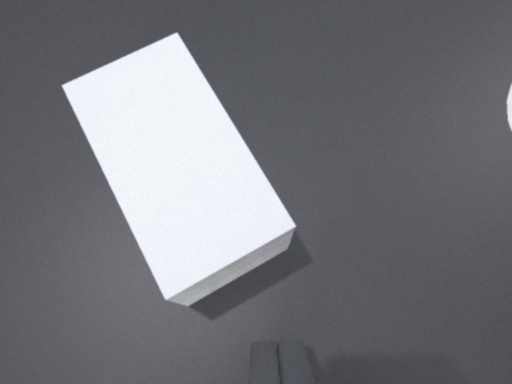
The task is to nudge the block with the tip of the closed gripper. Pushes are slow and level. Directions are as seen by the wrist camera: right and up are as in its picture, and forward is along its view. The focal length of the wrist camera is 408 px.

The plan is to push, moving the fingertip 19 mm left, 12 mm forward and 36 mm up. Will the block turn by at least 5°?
No
